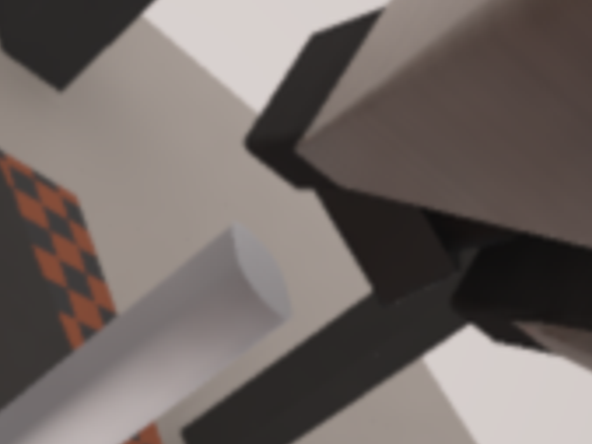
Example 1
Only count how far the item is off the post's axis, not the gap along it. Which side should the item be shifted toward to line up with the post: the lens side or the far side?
the far side

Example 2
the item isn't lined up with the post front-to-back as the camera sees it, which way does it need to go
back, away from the camera

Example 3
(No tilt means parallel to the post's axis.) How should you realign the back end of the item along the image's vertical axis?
Tilt it up

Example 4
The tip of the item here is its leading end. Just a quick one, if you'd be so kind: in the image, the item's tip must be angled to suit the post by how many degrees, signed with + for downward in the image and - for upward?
+9.8°

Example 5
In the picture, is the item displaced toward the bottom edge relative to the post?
Yes

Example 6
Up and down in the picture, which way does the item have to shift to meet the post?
Up

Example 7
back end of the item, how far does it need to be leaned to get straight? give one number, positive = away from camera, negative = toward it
+2.7°
